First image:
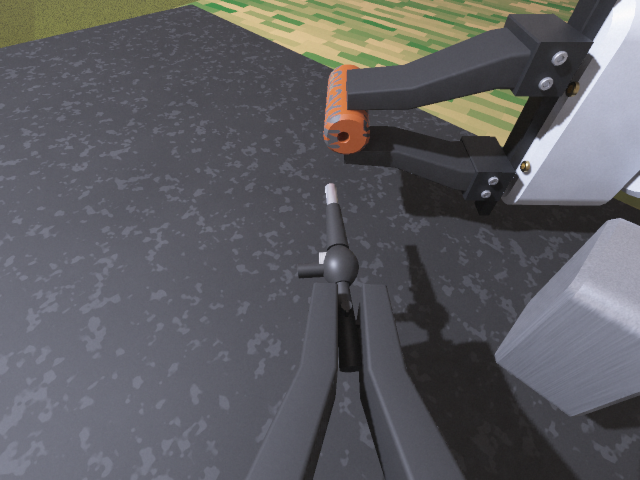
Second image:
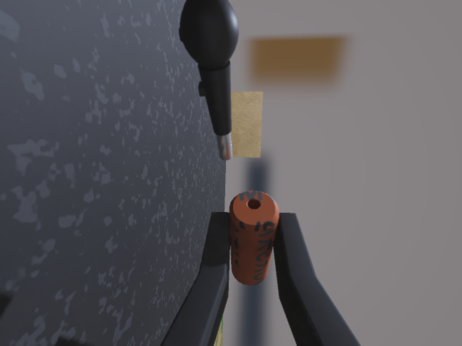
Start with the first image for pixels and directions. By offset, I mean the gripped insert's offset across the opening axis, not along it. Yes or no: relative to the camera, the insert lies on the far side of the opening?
Yes
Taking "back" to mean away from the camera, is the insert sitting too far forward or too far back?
too far back
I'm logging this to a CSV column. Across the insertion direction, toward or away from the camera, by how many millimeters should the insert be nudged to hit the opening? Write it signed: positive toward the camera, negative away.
9.7
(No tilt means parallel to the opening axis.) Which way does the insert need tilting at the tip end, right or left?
Right
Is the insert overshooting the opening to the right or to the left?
left
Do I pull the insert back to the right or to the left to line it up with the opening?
right
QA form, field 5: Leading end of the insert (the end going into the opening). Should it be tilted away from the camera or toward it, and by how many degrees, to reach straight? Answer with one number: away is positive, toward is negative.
3°
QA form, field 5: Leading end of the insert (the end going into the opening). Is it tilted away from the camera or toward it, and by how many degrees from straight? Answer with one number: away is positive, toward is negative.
-3°
